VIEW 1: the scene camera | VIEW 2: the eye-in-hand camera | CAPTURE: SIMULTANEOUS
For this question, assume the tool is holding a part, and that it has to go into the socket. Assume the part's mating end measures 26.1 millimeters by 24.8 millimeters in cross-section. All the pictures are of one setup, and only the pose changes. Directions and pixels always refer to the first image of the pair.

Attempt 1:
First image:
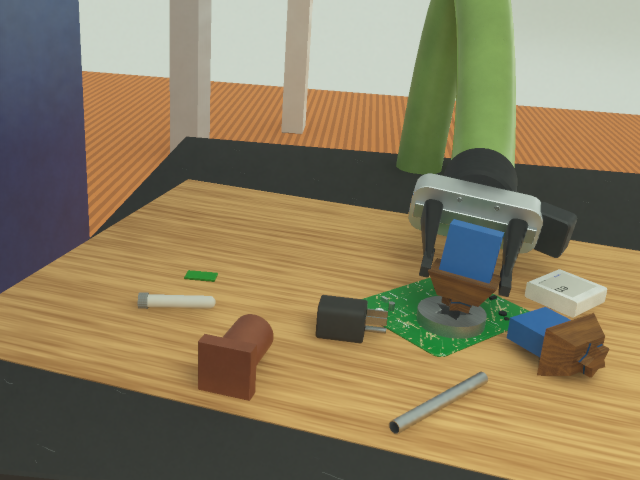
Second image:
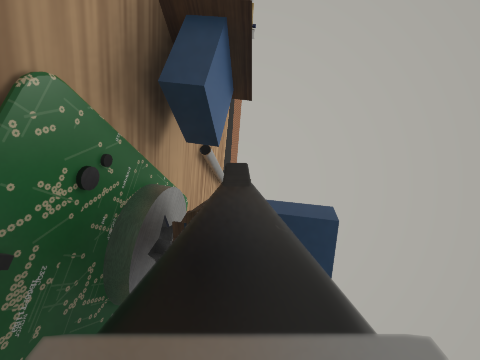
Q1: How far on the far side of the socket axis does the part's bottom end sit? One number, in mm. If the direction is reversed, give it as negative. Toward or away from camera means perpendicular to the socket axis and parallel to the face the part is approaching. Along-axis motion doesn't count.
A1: -4.5
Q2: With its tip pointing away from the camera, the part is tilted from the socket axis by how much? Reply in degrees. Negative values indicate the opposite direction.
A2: -5
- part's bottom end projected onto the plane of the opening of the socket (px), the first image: [455, 313]
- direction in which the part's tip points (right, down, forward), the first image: [-0.18, 0.94, 0.30]

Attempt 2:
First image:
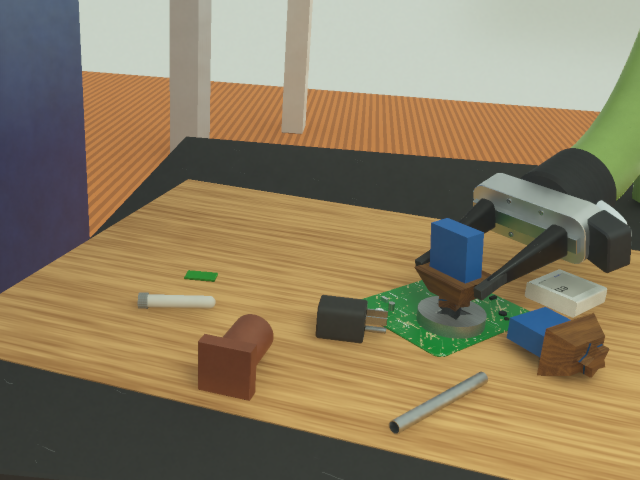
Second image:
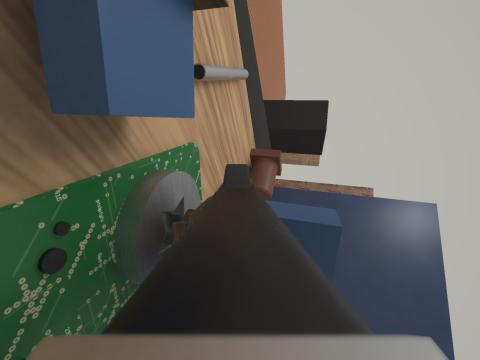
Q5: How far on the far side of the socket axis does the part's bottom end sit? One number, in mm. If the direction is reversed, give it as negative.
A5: 3.5
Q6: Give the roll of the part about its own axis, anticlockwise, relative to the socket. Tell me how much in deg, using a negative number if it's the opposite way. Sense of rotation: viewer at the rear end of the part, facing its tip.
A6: -5
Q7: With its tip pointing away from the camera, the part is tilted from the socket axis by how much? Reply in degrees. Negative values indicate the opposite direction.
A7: 2
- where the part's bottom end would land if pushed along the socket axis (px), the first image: [452, 309]
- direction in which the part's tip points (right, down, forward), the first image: [0.02, 0.92, 0.38]

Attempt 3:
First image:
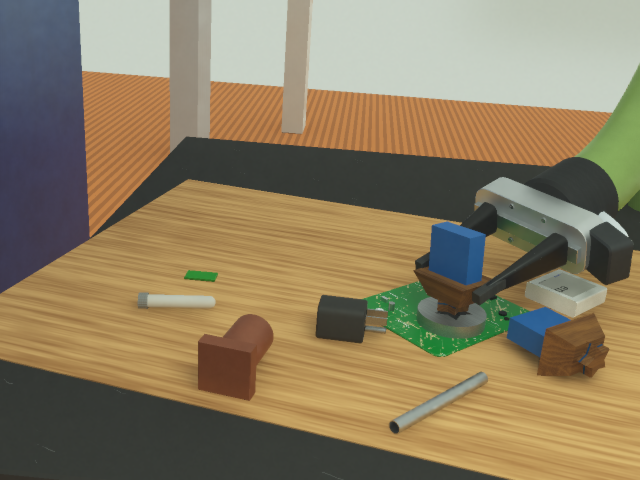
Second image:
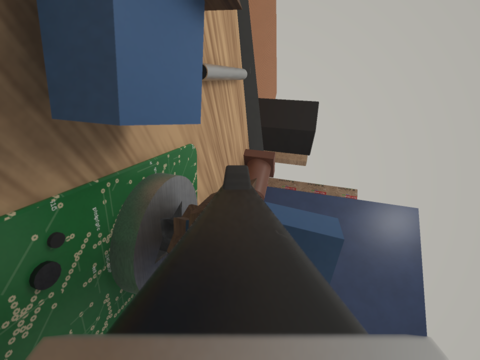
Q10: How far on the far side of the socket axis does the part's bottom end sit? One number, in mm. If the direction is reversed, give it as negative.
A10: -2.8
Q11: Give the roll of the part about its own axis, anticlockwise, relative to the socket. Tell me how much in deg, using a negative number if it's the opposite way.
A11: -2
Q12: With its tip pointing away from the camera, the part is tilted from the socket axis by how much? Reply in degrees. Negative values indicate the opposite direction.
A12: -3
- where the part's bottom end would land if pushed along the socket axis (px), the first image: [451, 312]
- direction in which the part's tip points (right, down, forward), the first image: [-0.02, 0.95, 0.32]
